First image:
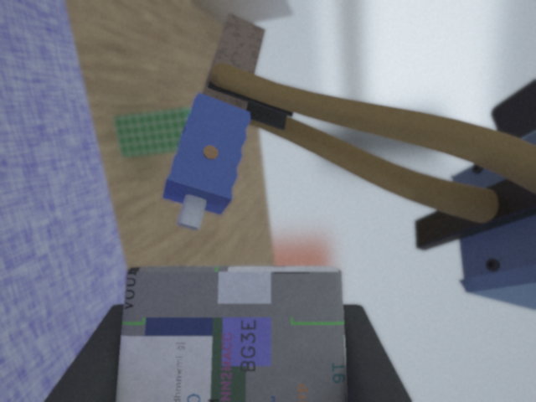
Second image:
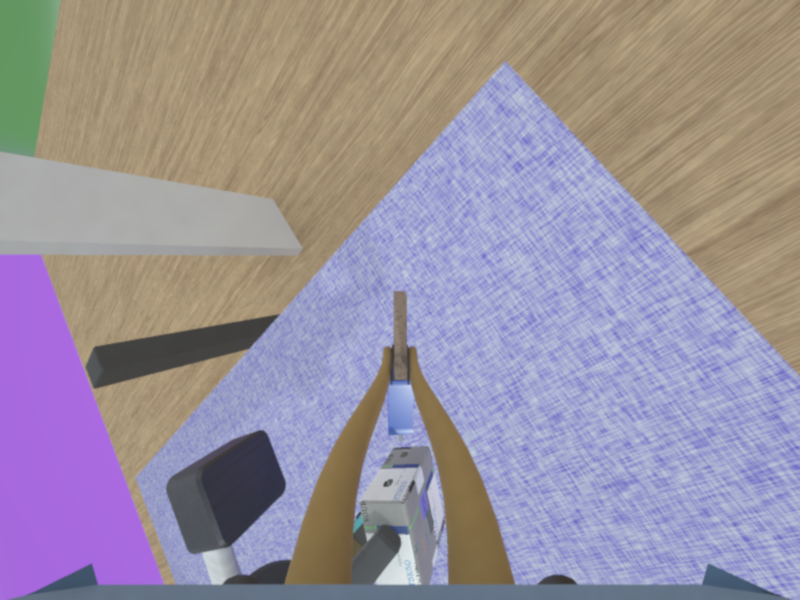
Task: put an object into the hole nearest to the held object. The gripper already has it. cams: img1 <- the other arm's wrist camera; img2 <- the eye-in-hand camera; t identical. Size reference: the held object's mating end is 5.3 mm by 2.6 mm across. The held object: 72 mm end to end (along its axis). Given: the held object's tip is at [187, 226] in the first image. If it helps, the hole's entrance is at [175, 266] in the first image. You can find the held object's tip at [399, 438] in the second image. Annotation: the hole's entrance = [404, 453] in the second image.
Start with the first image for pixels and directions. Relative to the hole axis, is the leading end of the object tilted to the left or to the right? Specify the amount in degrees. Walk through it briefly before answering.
Leading end at [187, 226]
50 mm back along its center line: [231, 73]
If it were straight, that would be at [197, 37]
The difference has a component of 39.2 px to the right
At about 3.6 px/mm, that's 39.2 / 3.6 = 10.9 mm
Its back end leans asin(10.9 / 50) = 13° that way, so its leading end points to the left
Answer: 13 degrees left
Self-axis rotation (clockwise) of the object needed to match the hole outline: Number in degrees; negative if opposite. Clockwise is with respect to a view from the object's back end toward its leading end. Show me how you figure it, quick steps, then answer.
Across its leading end, its midline runs from [176, 223] to [198, 229]
Matched to the hole, that would run from [177, 225] to [198, 228]
So it's rolled about 20° anticlockwise
Answer: 20
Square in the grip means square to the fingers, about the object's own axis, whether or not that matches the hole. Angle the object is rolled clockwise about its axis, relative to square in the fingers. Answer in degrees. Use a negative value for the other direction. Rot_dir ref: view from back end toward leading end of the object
-3
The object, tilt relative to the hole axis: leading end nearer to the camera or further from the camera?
nearer
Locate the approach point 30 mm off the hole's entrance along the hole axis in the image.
[182, 141]
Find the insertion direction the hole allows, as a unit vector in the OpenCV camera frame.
[0.00, 0.98, -0.20]
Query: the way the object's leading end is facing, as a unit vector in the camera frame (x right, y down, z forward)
[-0.16, 0.88, -0.44]
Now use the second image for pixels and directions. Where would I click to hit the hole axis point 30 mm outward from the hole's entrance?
[392, 394]
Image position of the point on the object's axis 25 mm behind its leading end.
[399, 391]
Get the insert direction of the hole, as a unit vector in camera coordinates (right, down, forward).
[0.20, 0.98, 0.01]
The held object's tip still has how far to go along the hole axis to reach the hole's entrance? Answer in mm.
9.1 mm
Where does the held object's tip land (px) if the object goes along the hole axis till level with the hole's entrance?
[403, 456]
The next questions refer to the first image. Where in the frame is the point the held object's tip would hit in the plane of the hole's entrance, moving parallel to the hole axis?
[186, 266]
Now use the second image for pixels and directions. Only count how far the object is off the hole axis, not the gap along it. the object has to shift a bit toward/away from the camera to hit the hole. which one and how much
away, 2.2 mm
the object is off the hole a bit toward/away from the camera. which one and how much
toward, 2.2 mm
